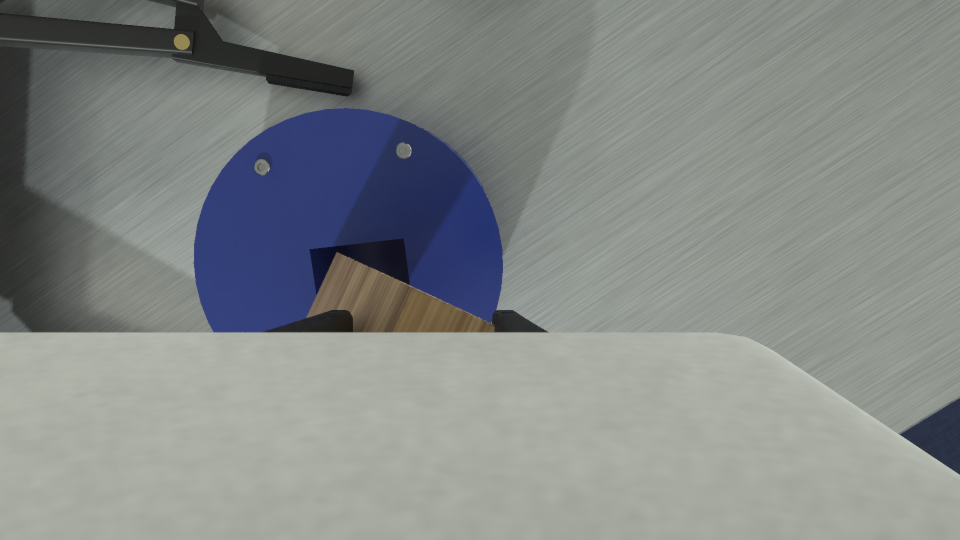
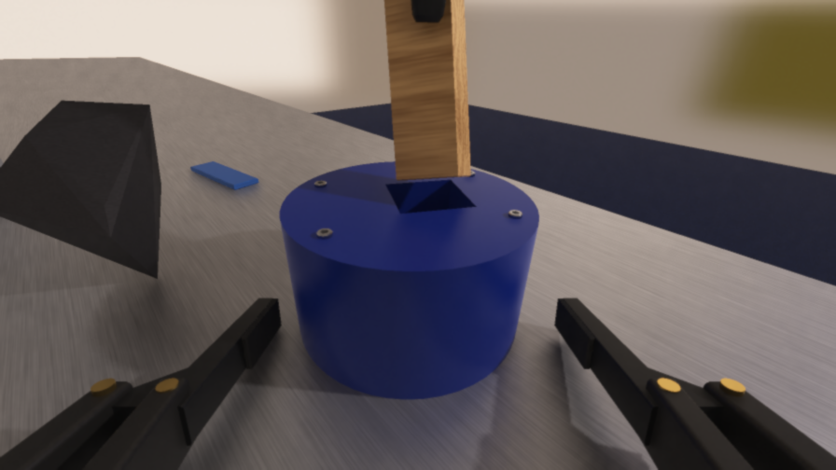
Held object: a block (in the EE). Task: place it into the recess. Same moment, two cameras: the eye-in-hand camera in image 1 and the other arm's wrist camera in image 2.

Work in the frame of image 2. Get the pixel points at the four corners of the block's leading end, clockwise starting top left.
(397, 180), (457, 177), (469, 176), (417, 179)
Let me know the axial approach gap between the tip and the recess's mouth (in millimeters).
6.7 mm
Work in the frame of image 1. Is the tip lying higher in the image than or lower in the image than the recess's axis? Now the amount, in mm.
lower, 2.1 mm
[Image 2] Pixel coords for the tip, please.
(435, 178)
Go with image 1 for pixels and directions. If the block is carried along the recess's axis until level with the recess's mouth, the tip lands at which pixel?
(358, 297)
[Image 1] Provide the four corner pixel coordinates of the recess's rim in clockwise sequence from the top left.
(309, 249), (403, 238), (415, 330), (323, 341)
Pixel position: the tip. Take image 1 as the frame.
(354, 302)
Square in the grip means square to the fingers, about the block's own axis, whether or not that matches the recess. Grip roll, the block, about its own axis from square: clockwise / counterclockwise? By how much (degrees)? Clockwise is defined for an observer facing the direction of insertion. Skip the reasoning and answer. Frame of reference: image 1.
clockwise, 26 deg
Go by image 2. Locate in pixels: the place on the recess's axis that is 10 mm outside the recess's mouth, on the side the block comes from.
(429, 168)
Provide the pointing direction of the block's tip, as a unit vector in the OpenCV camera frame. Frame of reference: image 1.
[-0.36, -0.12, 0.92]
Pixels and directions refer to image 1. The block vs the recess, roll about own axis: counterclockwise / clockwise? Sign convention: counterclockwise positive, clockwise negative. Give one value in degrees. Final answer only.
-33
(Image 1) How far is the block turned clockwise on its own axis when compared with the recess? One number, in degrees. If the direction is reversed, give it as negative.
+33
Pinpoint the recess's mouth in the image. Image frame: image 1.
(363, 290)
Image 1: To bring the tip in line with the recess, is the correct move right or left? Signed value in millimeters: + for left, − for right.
-1.4
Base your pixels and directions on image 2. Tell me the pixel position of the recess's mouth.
(428, 194)
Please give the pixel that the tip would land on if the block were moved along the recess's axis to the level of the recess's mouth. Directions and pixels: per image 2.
(434, 196)
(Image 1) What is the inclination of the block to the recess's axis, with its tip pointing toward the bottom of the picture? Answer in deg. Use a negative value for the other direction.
+2
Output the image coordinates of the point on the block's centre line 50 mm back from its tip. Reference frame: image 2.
(427, 25)
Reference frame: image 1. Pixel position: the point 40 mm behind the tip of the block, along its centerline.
(394, 330)
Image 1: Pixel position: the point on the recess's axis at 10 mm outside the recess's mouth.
(358, 297)
